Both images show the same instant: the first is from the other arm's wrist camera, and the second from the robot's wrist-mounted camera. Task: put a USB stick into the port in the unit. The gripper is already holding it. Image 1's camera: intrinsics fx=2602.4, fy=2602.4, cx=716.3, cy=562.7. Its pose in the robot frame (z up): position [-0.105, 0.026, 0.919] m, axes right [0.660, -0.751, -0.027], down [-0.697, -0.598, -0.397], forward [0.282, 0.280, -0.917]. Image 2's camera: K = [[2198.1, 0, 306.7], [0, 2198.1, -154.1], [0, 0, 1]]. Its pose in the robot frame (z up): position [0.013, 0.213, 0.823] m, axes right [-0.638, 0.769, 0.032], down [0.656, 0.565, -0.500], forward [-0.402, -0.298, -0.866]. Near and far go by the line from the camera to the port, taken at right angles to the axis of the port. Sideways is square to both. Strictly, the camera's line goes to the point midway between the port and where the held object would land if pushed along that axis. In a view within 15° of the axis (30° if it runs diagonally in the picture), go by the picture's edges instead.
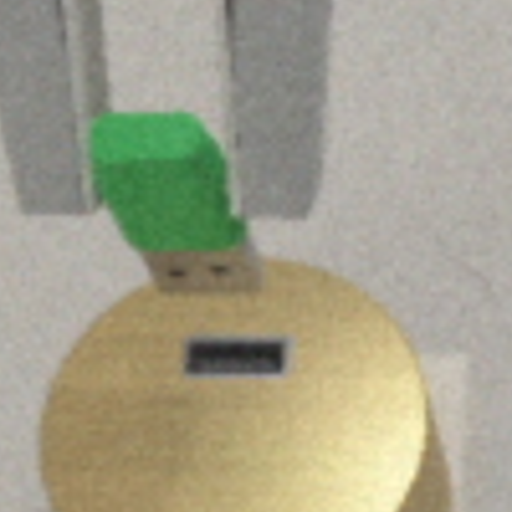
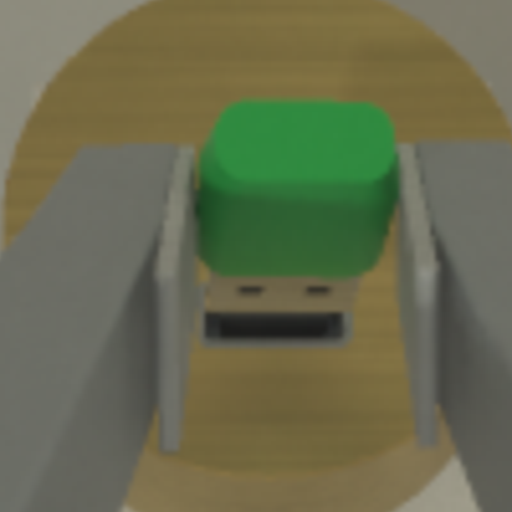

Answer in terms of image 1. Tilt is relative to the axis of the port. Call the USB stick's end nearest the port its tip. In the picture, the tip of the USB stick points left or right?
right
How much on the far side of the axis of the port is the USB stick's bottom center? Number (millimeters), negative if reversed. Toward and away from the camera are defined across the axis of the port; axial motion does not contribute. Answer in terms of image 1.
2.4
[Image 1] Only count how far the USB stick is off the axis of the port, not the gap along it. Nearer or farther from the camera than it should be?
farther
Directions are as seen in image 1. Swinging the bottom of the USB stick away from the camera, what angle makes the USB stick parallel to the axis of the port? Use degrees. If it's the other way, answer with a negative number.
0.9
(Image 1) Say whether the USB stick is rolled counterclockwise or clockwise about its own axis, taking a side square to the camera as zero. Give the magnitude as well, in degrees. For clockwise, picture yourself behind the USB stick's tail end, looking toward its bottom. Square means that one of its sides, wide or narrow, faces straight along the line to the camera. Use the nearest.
clockwise, 27.3°
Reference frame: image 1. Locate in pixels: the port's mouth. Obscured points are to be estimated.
[235, 356]
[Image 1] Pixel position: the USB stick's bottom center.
[211, 278]
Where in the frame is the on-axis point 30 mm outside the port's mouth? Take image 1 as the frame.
[183, 231]
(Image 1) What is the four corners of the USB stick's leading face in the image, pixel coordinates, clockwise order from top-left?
[164, 263], [263, 261], [260, 294], [160, 296]
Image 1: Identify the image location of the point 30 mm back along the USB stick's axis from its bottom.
[145, 141]
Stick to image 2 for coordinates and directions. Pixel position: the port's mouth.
[274, 313]
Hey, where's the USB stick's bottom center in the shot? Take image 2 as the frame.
[279, 286]
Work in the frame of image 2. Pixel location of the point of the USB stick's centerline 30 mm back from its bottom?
[304, 146]
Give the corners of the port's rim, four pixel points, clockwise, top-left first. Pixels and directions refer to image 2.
[205, 287], [343, 287], [344, 339], [204, 340]
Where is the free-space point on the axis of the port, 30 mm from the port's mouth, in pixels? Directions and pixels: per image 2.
[282, 189]
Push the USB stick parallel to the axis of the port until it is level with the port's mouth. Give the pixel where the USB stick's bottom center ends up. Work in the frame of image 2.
[276, 341]
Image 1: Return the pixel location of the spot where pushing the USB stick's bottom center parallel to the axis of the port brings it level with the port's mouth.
[236, 338]
